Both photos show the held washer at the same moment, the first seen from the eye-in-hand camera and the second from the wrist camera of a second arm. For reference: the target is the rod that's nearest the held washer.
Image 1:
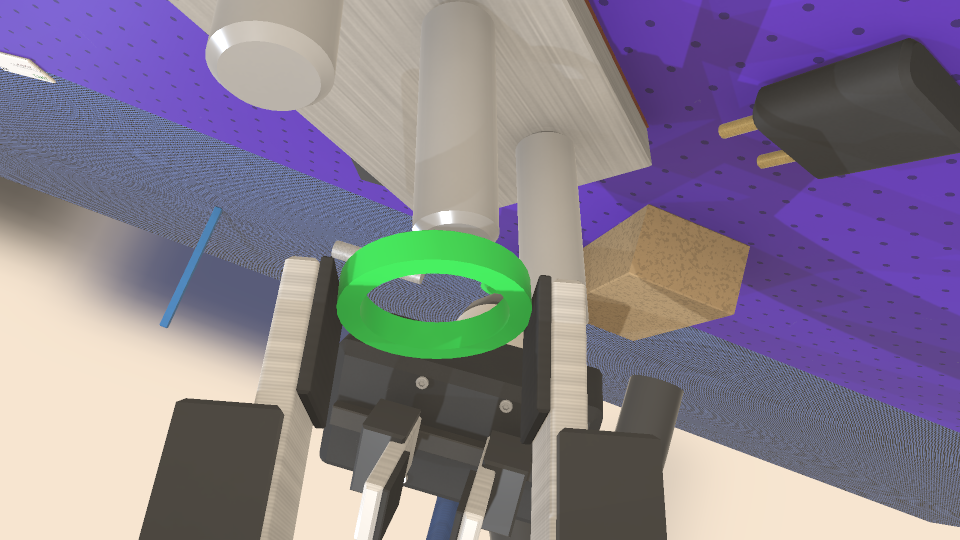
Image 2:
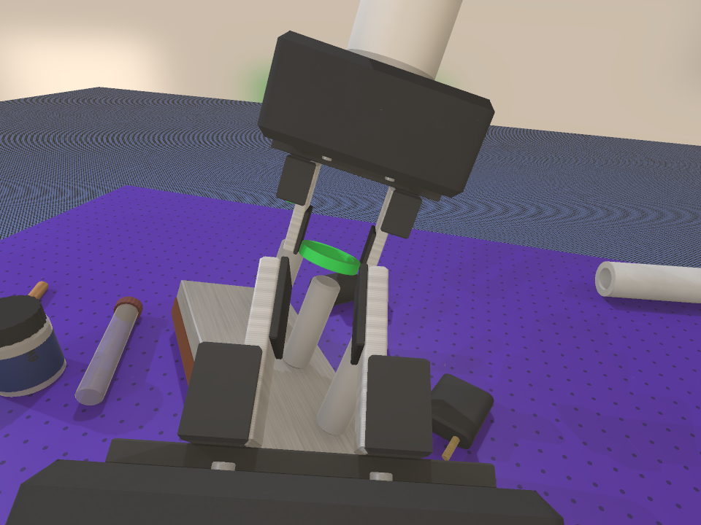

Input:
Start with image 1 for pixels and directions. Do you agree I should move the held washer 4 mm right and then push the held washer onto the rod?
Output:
No. Tilt the held washer's back end 7° farther from the camera, pivoting on its leading end. Then make that move, and guide it straight on.

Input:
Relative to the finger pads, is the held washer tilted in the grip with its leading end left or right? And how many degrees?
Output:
left, 4°
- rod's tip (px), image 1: (455,241)
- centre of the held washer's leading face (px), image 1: (435,286)
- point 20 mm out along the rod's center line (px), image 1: (454,330)
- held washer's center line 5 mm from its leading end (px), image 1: (435,307)
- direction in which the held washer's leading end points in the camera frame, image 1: [-0.02, -0.83, 0.56]
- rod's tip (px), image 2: (327,281)
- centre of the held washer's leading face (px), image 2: (327,262)
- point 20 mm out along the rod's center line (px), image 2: (339,252)
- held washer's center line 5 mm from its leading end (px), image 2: (330,254)
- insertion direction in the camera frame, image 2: [-0.36, 0.88, 0.31]
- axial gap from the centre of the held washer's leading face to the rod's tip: 11 mm
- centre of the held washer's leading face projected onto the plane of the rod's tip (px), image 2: (321,278)
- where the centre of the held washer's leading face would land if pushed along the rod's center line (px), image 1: (437,237)

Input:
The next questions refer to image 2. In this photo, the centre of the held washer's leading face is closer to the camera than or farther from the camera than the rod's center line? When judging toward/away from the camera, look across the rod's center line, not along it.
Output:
farther

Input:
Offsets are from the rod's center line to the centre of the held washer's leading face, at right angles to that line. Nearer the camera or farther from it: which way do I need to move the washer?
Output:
Nearer the camera.

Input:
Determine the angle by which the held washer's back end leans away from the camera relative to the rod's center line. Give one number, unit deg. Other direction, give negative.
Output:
7

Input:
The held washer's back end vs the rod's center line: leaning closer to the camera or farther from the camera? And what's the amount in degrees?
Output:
farther, 7°
